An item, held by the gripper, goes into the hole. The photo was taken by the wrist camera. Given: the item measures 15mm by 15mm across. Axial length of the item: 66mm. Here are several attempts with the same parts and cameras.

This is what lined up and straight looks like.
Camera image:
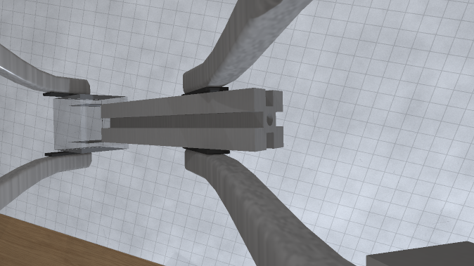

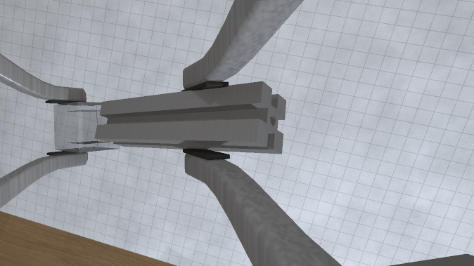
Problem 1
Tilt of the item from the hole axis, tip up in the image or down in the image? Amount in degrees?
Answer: Down, 0.6°
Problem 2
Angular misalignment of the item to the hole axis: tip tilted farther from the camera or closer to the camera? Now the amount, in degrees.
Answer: Closer, 2.4°
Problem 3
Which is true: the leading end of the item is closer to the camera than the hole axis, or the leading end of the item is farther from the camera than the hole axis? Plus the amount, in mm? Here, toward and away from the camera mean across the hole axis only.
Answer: Closer, 10.9 mm

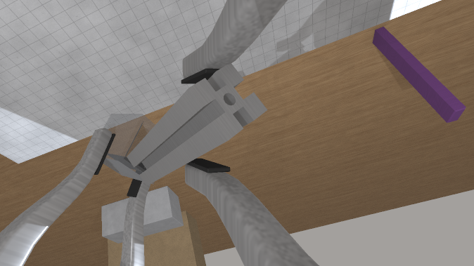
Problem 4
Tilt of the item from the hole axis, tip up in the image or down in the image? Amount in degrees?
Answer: Down, 16.8°
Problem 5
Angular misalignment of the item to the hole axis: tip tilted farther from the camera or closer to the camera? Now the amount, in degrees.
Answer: Farther, 26.2°
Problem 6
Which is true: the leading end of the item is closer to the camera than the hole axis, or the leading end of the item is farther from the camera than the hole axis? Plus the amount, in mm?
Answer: Closer, 3.9 mm

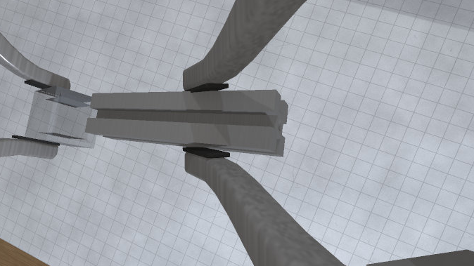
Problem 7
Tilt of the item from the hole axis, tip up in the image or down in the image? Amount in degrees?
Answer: Up, 4.0°
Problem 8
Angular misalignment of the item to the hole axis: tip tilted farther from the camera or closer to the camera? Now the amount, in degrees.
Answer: Closer, 11.6°
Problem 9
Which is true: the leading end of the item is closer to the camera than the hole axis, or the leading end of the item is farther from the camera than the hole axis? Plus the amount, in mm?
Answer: Closer, 2.1 mm

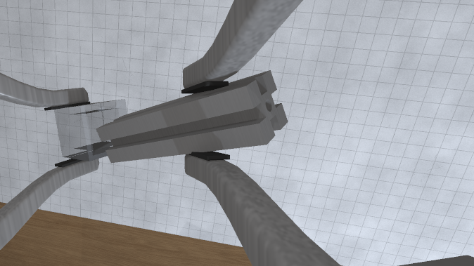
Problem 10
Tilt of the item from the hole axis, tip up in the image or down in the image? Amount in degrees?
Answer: Down, 8.7°
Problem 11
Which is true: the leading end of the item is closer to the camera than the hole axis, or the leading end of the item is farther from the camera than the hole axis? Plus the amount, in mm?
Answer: Closer, 4.1 mm
